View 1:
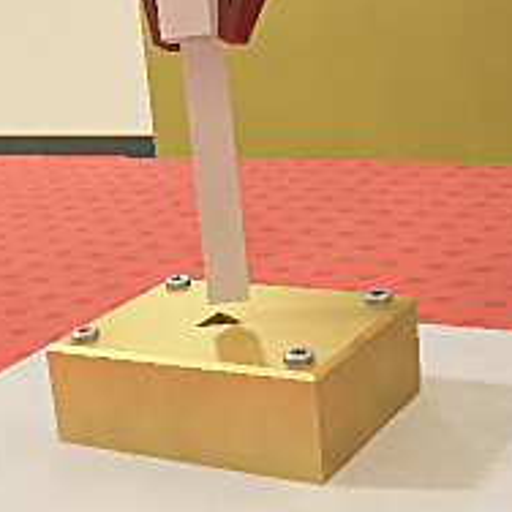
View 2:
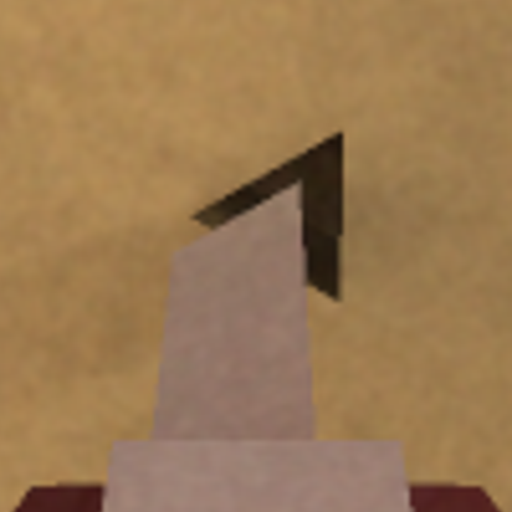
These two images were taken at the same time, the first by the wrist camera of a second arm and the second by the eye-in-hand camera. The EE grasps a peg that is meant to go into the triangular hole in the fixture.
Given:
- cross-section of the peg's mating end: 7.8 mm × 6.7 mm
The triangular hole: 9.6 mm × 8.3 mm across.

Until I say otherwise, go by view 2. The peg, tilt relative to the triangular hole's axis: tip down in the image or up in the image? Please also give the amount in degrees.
up, 3 deg
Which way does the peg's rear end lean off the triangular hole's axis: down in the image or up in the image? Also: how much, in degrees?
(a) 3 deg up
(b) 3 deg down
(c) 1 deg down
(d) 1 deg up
b
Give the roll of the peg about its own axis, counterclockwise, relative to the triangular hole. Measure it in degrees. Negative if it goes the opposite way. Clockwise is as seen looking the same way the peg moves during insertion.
0
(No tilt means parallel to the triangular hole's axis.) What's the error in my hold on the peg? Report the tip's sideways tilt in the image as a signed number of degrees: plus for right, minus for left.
-2°
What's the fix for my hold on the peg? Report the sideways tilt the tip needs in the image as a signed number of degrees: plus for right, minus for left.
2°
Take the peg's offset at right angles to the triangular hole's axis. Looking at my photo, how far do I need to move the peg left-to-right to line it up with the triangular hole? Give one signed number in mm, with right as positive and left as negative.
+2 mm
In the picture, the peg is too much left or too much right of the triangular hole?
Too much left
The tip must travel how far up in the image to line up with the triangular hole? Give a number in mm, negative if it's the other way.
1
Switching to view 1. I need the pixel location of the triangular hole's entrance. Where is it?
[219, 320]
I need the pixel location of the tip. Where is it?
[229, 300]
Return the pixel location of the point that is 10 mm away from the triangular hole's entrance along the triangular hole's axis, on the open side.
[214, 269]
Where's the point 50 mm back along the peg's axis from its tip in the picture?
[200, 29]
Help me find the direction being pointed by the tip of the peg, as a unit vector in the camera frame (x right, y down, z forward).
[0.12, 0.97, 0.22]
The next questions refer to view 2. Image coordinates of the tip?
[256, 253]
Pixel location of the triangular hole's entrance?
[291, 217]
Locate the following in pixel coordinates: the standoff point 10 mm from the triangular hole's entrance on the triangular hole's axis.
[285, 250]
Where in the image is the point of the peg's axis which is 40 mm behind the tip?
[256, 495]
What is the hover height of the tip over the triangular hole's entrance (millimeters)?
4 mm
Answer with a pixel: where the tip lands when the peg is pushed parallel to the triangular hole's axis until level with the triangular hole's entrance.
[259, 240]
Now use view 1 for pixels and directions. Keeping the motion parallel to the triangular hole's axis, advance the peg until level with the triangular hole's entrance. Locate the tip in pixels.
[231, 318]
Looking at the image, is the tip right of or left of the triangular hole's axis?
right
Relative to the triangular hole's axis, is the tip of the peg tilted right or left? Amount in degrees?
0 deg
